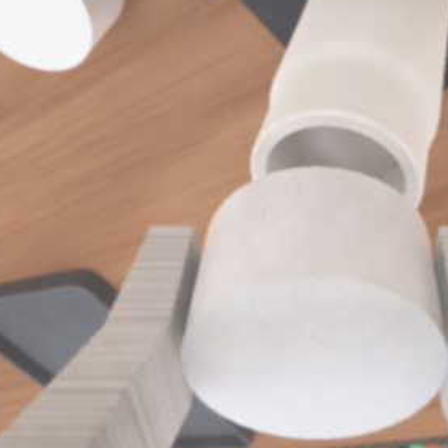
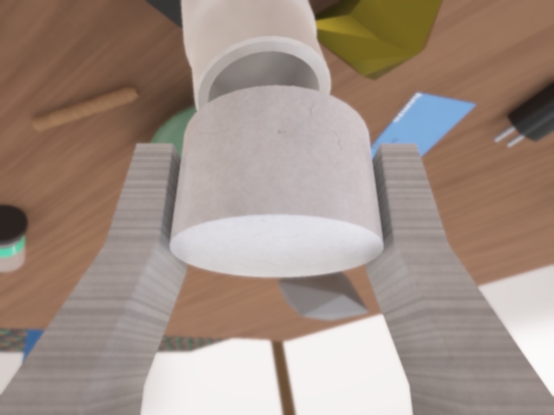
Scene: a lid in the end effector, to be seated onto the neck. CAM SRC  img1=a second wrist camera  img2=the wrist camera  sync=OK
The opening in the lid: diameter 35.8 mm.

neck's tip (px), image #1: (334, 182)
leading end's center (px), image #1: (318, 254)
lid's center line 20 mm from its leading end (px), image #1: (315, 345)
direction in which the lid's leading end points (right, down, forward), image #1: [0.00, -0.64, 0.77]
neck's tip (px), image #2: (264, 101)
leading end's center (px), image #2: (276, 149)
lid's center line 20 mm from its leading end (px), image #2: (276, 233)
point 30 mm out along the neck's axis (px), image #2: (287, 201)
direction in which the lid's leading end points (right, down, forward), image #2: [0.00, -0.91, 0.42]
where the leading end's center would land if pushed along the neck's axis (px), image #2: (264, 95)
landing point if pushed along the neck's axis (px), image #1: (335, 188)

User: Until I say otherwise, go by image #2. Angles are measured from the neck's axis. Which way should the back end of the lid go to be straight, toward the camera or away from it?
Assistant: Toward the camera, by 4.1°.

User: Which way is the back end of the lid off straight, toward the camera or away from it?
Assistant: Away from the camera, by 4.1°.

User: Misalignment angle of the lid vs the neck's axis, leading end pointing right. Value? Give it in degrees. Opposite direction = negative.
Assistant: 10.9

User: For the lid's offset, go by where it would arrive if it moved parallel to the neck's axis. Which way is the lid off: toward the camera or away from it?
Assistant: Toward the camera, 1.7 mm.

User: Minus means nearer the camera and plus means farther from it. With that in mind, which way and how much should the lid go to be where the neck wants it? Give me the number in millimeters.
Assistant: +1.7 mm
